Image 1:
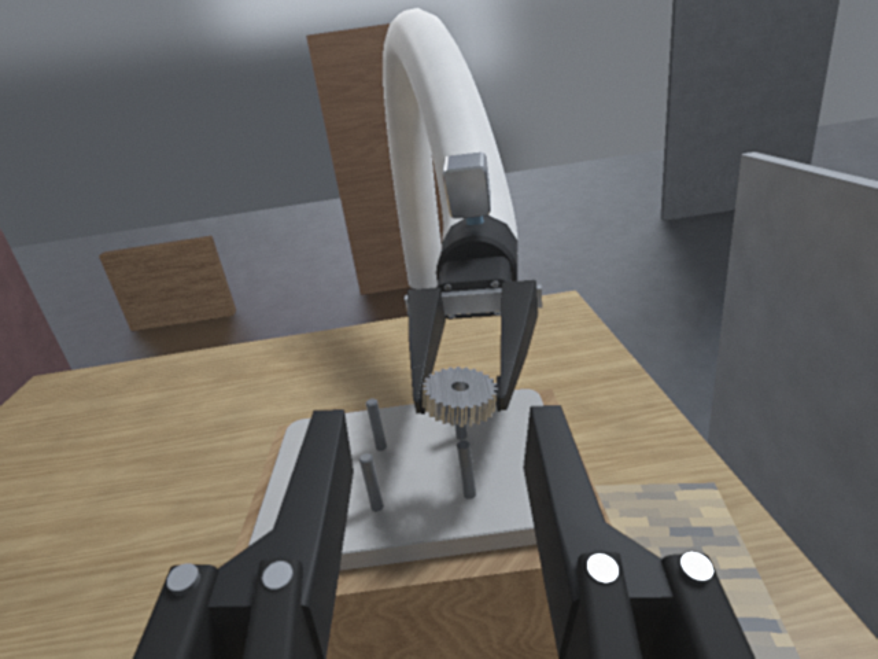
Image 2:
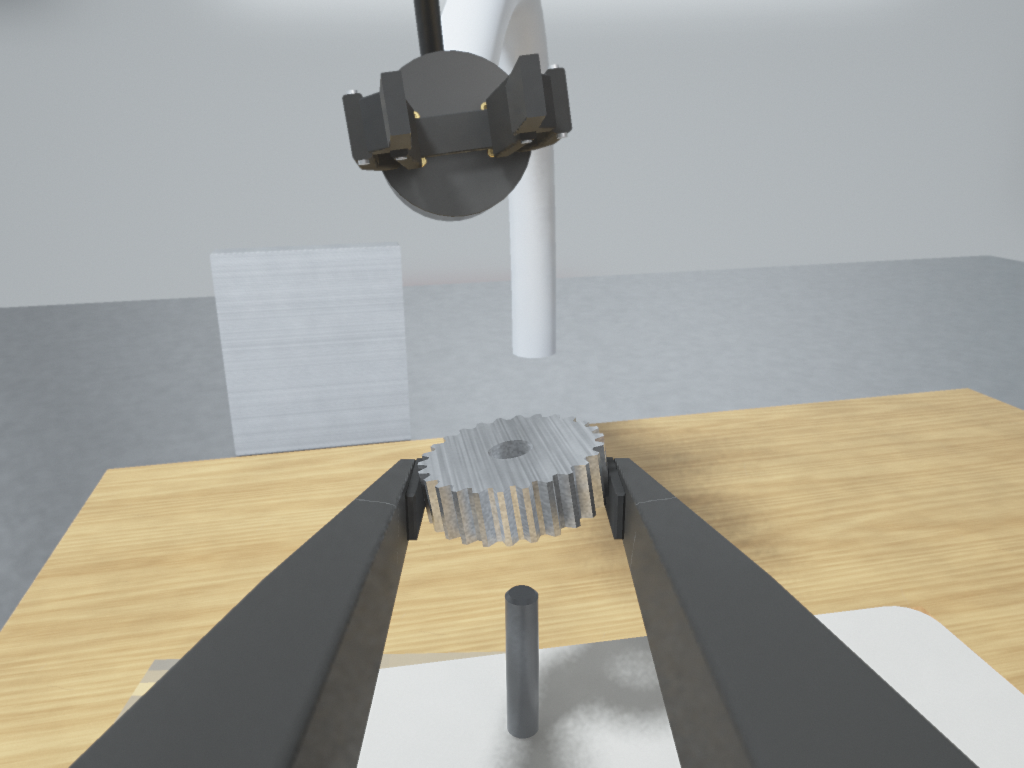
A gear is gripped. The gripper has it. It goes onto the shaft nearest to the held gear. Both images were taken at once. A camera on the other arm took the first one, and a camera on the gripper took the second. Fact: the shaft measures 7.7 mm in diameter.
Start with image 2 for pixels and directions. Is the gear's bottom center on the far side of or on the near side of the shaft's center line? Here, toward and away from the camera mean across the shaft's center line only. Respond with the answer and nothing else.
near side
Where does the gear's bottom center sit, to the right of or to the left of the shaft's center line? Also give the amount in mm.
0.4 mm left
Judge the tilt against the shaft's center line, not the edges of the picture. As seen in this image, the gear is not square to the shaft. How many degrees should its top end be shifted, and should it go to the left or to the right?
8 degrees, to the right
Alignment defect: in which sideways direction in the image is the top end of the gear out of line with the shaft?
Left
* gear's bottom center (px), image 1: (459, 404)
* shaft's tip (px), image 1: (463, 443)
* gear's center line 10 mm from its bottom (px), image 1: (460, 388)
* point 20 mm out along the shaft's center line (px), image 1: (459, 414)
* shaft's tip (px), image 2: (521, 592)
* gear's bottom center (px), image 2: (518, 498)
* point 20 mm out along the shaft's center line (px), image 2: (520, 513)
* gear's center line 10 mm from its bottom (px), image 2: (511, 455)
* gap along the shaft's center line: 24.9 mm
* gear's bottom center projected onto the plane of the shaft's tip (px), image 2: (519, 598)
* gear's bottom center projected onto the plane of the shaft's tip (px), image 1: (464, 440)
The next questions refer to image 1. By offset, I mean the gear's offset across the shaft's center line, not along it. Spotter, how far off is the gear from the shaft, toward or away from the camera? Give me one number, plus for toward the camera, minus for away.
-2.4 mm
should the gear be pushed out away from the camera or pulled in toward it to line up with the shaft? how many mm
pulled in toward the camera, 2.4 mm
